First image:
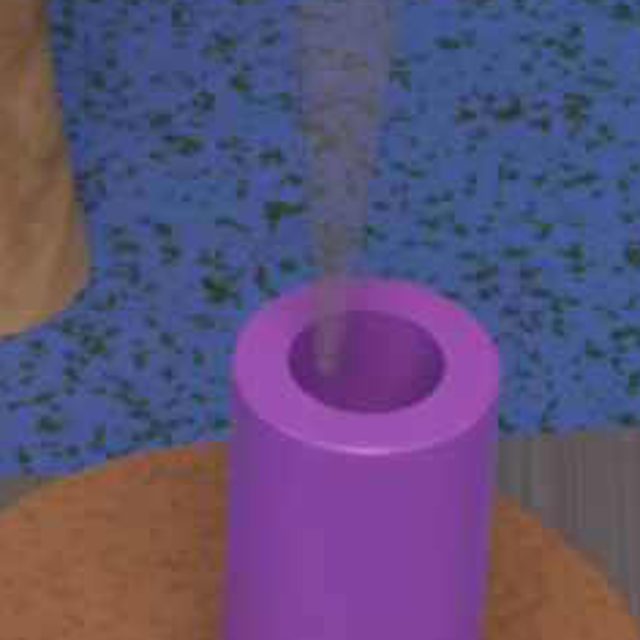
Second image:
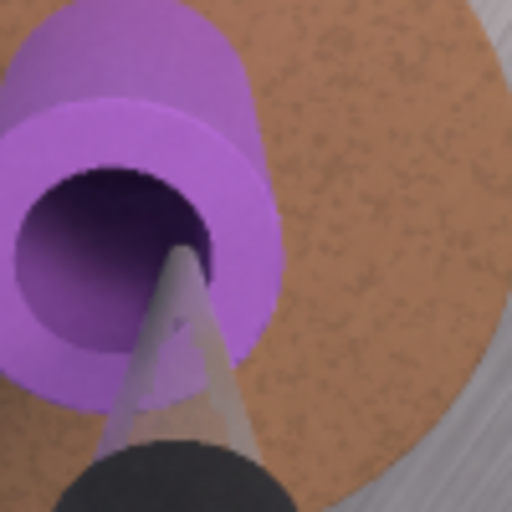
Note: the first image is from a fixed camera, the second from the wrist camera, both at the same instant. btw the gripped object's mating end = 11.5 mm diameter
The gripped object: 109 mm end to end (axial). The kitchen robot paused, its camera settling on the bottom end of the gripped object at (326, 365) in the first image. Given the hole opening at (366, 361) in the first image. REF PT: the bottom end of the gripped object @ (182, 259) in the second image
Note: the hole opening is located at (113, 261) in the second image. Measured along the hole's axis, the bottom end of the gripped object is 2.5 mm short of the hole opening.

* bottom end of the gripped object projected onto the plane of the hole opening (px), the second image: (182, 250)

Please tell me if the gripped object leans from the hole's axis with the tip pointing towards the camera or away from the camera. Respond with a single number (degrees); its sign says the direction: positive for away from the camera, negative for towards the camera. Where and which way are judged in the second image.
-1
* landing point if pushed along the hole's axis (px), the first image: (325, 384)
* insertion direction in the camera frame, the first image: [-0.01, 0.77, 0.64]
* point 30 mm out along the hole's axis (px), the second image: (101, 394)

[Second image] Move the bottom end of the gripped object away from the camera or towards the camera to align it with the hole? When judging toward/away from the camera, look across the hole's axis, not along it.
away

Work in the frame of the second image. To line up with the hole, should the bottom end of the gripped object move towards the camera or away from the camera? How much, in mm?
1.1 mm away

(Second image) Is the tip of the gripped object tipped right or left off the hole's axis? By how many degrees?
1° right
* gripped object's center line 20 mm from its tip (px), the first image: (335, 205)
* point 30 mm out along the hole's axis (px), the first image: (381, 126)

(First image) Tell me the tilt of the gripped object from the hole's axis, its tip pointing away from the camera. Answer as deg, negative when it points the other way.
-2

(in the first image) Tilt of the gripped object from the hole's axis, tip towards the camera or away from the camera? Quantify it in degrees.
2° towards
